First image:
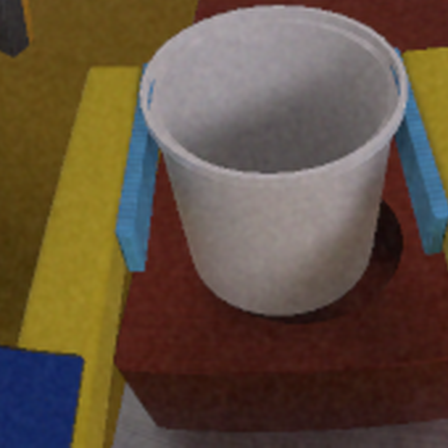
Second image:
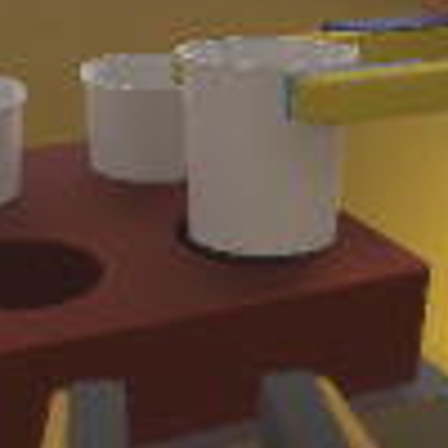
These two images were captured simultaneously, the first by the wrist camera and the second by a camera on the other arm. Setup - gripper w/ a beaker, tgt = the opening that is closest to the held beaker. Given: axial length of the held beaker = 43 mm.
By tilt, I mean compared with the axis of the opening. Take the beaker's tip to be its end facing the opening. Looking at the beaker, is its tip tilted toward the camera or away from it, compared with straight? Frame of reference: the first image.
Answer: away

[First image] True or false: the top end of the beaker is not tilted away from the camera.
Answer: True

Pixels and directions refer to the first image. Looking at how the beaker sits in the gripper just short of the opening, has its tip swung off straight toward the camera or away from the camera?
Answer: Its tip has swung 2° away from the camera.

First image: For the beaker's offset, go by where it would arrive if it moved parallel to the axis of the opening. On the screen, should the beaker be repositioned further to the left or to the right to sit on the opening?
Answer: It should be repositioned further to the right.

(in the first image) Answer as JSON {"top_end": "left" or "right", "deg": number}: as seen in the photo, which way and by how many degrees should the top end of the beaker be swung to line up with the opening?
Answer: {"top_end": "left", "deg": 5}
